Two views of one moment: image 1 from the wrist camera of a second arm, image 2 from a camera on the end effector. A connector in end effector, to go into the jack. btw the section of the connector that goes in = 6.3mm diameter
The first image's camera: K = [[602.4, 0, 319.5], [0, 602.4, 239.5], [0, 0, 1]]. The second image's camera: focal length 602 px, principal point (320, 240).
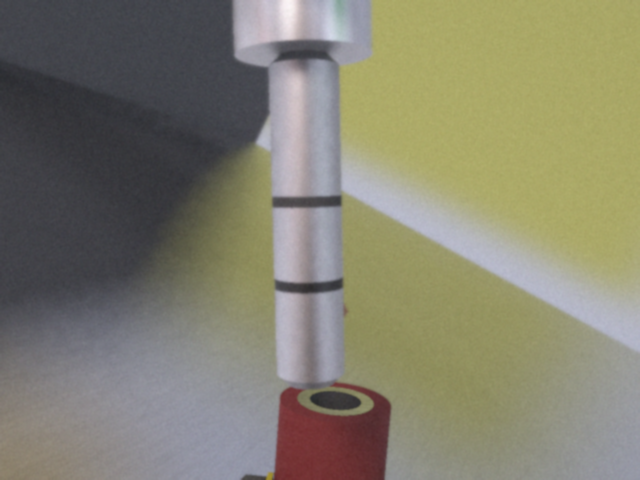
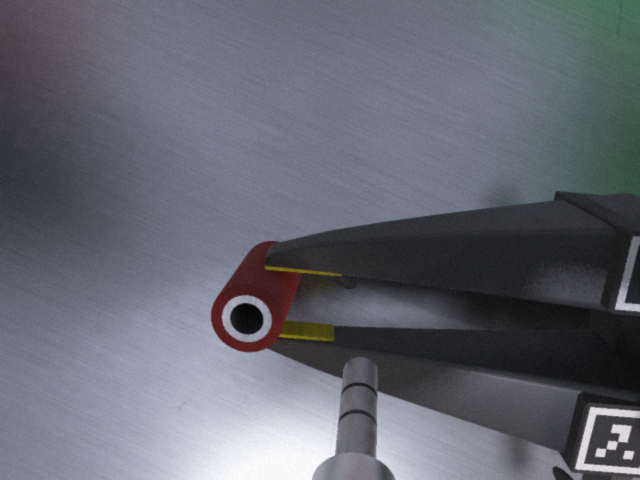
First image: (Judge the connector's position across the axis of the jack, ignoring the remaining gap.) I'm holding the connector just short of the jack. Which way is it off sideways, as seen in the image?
Left.
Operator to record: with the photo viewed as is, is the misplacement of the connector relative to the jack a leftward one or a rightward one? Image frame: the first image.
Leftward
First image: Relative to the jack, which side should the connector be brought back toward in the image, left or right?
Right
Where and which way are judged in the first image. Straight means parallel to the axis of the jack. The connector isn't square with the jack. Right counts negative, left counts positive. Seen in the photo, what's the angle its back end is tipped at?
5.6°
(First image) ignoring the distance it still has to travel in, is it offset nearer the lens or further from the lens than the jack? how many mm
nearer the lens, 24.1 mm
